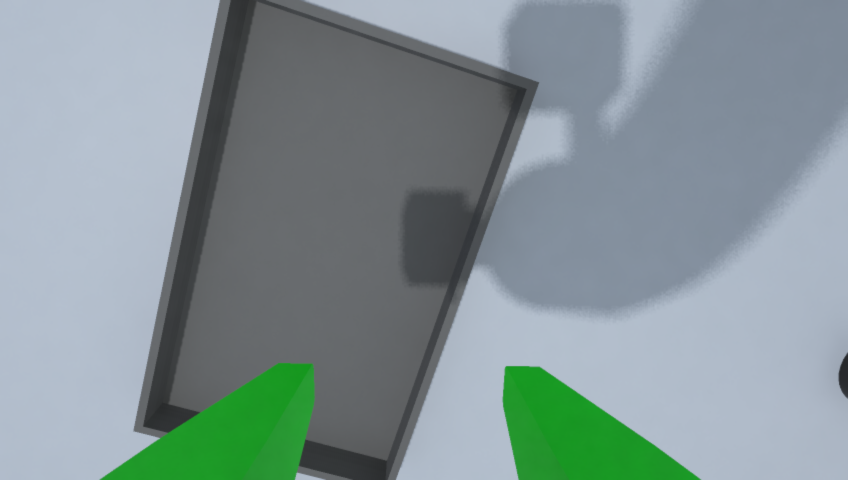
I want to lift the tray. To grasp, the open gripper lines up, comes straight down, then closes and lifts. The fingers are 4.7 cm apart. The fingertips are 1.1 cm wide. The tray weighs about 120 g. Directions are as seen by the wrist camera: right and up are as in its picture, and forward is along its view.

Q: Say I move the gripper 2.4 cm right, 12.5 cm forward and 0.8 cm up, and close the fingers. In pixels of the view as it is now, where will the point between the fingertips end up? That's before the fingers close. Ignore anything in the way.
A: (464, 295)

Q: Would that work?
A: Yes.

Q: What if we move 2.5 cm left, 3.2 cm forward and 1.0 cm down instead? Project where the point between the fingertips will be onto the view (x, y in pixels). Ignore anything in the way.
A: (331, 386)

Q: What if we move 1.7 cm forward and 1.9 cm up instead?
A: (411, 297)

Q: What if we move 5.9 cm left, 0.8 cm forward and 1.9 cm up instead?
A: (188, 300)

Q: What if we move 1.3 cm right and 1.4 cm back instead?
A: (468, 400)

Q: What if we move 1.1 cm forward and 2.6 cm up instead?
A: (410, 276)

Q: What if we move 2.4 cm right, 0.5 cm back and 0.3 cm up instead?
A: (510, 375)

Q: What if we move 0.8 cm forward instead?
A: (410, 374)

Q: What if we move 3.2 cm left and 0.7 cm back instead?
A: (272, 391)
